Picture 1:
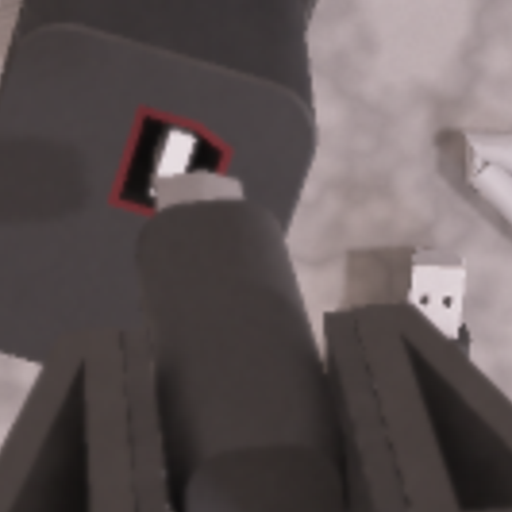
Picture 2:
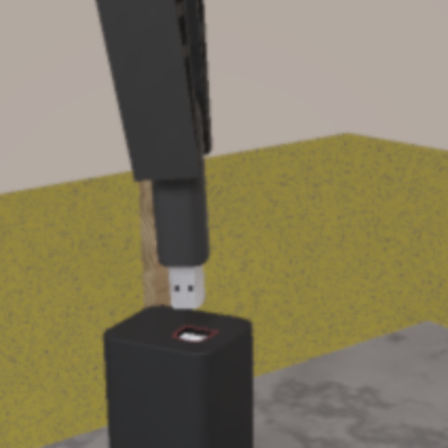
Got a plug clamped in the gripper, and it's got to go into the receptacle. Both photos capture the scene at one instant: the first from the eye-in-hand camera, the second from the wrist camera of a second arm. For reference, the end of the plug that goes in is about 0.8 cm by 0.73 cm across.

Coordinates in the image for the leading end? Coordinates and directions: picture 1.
(198, 213)
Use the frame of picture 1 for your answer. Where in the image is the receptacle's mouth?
(172, 169)
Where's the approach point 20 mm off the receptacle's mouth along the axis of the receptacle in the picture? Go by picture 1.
(166, 251)
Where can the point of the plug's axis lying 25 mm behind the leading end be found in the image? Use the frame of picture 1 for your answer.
(226, 336)
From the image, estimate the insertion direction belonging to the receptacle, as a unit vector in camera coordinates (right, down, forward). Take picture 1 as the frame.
[0.12, -0.31, 0.94]
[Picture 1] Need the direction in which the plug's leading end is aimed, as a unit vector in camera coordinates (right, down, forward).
[0.02, -0.33, 0.94]
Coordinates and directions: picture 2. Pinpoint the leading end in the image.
(187, 303)
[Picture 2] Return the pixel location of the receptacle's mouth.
(193, 334)
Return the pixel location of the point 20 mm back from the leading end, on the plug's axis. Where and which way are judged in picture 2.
(182, 228)
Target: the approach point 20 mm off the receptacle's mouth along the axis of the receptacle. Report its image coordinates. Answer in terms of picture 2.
(191, 259)
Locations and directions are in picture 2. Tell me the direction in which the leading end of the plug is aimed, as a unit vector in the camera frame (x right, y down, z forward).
[0.07, 0.91, 0.40]
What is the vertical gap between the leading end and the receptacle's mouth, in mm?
9
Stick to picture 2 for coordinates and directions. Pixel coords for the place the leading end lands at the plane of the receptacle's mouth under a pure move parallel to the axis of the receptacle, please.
(188, 337)
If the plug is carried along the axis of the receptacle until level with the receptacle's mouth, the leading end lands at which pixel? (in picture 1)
(200, 177)
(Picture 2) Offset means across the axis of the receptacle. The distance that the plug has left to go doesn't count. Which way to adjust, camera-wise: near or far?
Far.
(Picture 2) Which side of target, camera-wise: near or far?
Near.
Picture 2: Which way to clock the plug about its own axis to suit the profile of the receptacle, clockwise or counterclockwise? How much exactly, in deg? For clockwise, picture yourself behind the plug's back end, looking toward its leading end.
22 degrees clockwise
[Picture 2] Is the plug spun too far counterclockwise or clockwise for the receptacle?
Counterclockwise
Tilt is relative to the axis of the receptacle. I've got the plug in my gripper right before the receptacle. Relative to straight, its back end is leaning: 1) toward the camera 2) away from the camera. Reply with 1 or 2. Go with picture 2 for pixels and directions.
1
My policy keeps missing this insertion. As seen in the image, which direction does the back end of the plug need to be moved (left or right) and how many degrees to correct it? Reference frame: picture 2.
Right, 2 degrees
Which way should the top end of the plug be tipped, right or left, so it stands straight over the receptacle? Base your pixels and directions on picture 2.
It should be tipped right.
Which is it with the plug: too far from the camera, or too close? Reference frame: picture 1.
Too far from the camera, 1 mm.
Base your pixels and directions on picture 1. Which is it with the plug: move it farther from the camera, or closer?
Move it closer to the camera, 1 mm.
